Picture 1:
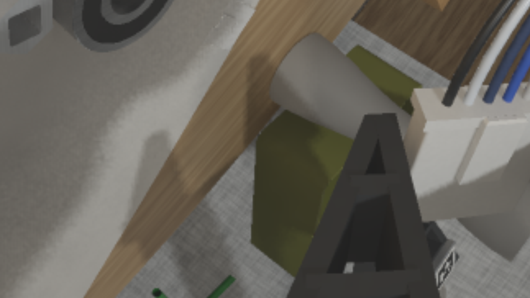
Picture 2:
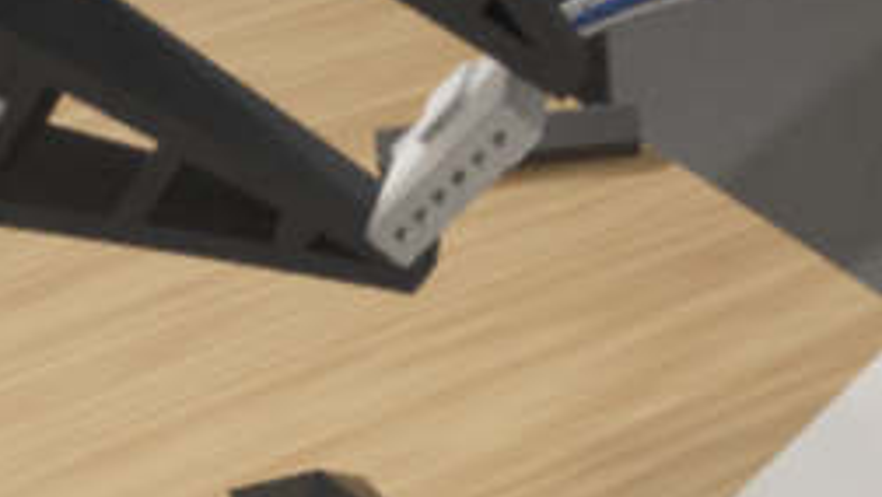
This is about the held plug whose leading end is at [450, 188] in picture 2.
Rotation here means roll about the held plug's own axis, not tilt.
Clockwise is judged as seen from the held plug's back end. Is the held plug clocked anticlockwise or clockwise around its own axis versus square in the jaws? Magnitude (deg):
Anticlockwise, 7°

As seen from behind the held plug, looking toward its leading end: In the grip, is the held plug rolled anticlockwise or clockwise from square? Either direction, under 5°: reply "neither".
Anticlockwise

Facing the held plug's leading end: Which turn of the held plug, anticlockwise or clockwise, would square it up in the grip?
Anticlockwise

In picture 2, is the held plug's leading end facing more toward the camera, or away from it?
Toward

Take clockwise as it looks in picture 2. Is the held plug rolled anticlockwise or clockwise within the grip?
Clockwise
